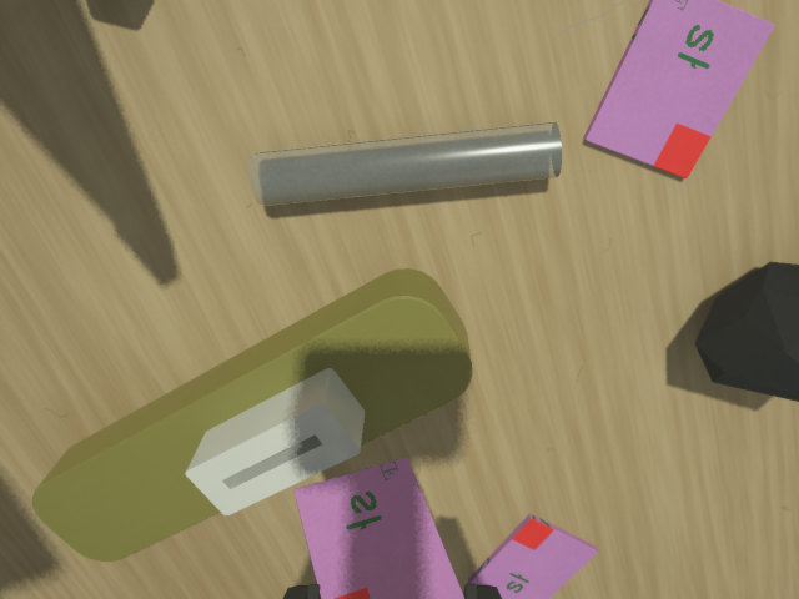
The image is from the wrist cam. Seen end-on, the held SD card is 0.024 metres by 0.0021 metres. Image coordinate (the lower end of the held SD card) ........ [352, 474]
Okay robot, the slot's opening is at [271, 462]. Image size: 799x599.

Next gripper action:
Swing the held SD card's tail end 25° left and 15° towards the camera, pivoting on its leading end. Roll it 32° counterclockwise, as seen from its tail end. Move the held SD card 17.0 mm left and 6.1 mm away from the camera. Then guide it straight in.

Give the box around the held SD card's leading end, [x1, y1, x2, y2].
[293, 456, 407, 493]

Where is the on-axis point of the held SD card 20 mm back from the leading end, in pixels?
[382, 569]

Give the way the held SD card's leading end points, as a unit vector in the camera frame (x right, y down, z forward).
[-0.33, -0.68, 0.65]

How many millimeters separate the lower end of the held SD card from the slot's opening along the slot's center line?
5.5 mm

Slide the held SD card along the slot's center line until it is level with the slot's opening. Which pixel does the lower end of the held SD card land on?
[354, 456]
